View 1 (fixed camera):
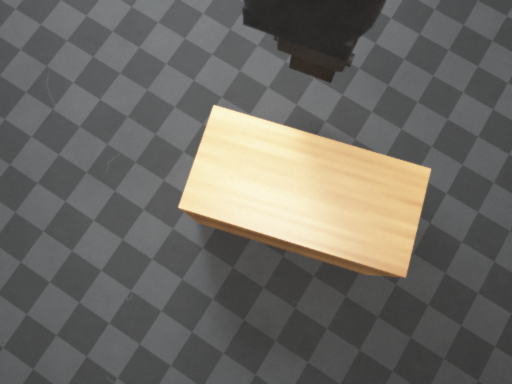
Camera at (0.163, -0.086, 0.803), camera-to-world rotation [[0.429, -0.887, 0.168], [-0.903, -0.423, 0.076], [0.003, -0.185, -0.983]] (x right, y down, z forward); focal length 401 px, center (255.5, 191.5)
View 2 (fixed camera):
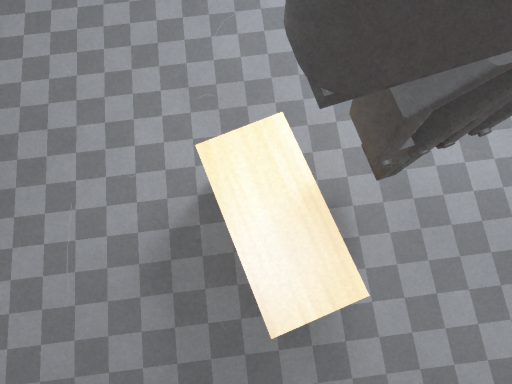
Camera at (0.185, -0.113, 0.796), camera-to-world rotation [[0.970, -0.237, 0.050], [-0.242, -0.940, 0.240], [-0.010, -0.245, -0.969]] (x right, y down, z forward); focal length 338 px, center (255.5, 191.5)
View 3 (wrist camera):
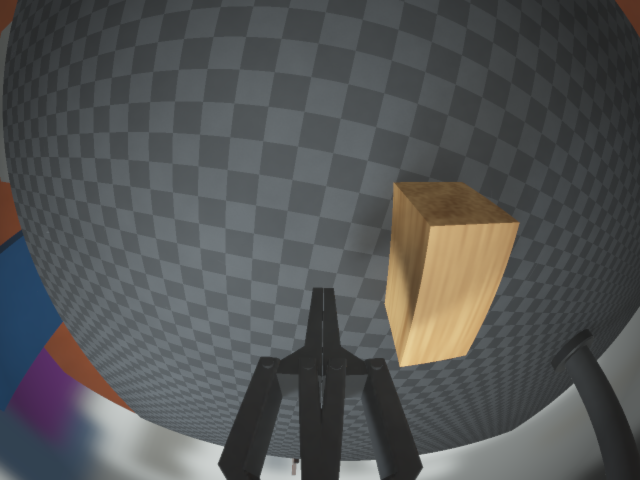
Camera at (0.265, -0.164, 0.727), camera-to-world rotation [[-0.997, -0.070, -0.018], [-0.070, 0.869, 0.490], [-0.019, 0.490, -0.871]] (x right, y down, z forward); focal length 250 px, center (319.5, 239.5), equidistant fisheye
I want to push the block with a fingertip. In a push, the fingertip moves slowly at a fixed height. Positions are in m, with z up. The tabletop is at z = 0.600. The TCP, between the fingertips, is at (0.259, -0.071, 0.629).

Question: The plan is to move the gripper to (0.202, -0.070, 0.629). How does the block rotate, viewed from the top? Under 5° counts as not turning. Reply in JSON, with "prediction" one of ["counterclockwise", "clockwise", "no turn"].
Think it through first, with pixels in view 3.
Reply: The push goes from (323, 302) to (422, 306).
In view 3, it goes mostly right.
The center of mass is at (437, 275).
The push's line passes below the center of mass.
Pushing right, below the center of mass, turns it counterclockwise.
Answer: {"prediction": "counterclockwise"}
